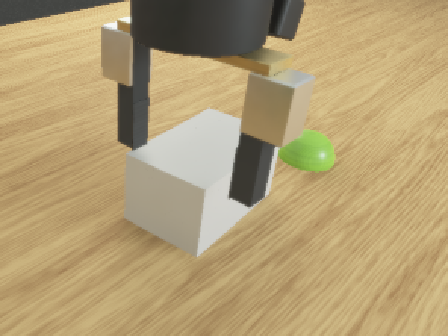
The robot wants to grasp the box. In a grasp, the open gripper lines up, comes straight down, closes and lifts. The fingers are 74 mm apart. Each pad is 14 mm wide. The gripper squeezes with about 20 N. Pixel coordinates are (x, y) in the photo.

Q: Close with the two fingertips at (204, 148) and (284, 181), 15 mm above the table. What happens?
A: It's held firmly, and lifts cleanly.
